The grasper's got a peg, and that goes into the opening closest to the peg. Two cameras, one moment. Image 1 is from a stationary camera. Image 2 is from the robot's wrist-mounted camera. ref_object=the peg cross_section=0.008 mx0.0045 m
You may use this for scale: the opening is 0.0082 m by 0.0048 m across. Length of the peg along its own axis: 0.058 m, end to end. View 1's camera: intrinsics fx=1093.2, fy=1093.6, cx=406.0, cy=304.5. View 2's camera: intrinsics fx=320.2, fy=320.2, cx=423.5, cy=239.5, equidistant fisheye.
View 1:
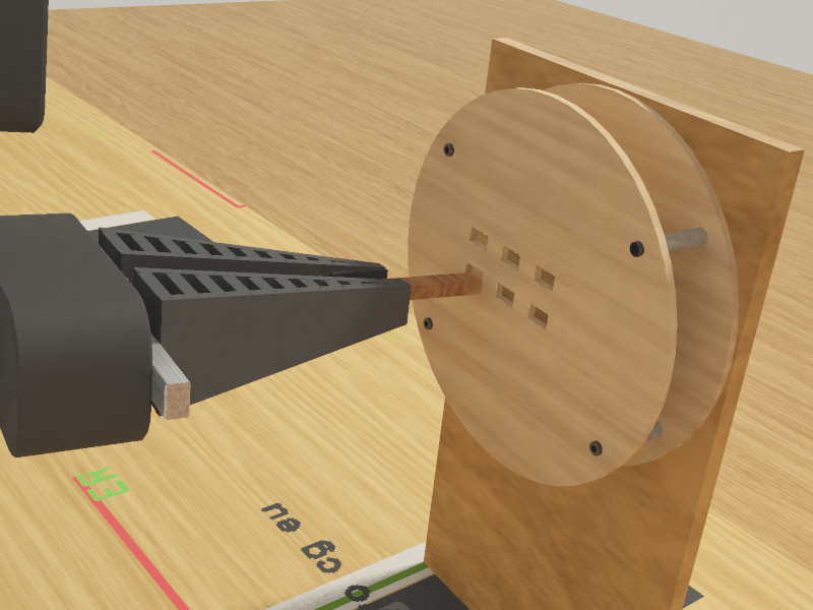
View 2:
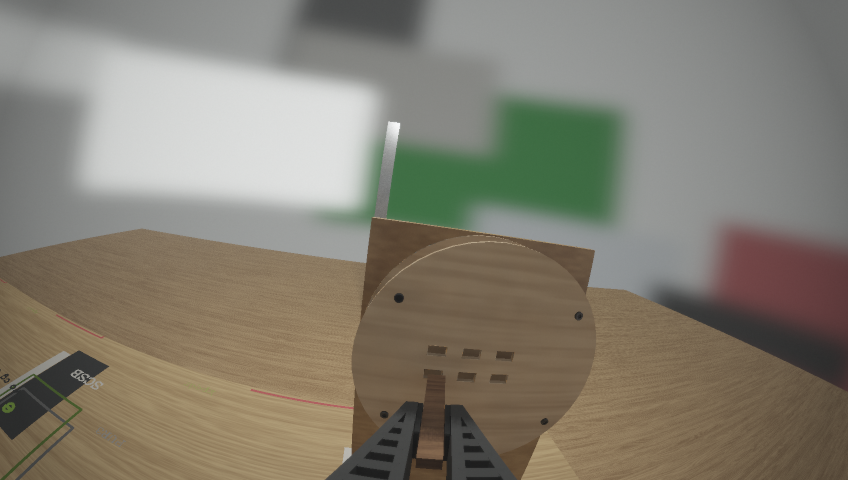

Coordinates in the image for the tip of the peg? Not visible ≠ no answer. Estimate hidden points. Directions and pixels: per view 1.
(474, 283)

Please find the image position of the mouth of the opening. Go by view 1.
(473, 274)

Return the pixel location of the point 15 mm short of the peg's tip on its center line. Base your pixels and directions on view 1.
(433, 286)

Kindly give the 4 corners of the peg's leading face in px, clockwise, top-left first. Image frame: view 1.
(469, 272), (482, 280), (480, 294), (467, 285)

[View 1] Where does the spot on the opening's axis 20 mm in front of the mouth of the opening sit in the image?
(421, 284)

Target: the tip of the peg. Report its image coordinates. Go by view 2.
(436, 379)

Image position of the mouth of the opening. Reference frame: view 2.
(432, 374)

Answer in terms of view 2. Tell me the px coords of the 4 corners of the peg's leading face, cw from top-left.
(427, 374), (445, 375), (444, 383), (427, 382)

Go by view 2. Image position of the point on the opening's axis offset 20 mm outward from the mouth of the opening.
(435, 399)

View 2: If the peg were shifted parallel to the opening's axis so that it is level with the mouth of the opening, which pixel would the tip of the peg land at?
(436, 378)

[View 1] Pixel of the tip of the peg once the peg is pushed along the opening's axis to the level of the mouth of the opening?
(476, 282)

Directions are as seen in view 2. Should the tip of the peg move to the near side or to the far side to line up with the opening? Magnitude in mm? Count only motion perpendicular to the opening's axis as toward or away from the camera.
2 mm to the near side

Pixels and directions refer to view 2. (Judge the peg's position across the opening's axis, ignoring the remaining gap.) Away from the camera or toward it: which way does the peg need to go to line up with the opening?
toward

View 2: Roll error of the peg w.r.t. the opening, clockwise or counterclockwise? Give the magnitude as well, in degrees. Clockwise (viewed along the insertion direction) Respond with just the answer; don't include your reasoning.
5° counterclockwise

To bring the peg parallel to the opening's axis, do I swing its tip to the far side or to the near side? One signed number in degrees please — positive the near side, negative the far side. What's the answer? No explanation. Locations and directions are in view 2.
4

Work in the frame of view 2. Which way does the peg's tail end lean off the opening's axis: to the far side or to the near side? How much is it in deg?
4° to the near side

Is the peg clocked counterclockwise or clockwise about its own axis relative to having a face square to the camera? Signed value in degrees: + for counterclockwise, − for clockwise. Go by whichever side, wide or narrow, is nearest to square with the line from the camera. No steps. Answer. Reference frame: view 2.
0

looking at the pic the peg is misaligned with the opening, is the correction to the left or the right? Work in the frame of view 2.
to the left

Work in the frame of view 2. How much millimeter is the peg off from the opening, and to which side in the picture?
1 mm to the right

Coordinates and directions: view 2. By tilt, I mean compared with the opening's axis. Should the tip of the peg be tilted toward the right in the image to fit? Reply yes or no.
no

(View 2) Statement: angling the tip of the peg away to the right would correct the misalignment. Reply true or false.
false

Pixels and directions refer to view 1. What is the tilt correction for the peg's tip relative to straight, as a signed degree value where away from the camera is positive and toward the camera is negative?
+4°

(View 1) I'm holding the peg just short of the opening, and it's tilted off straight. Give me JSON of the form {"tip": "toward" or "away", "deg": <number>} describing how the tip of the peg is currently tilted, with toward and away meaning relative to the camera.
{"tip": "toward", "deg": 4}
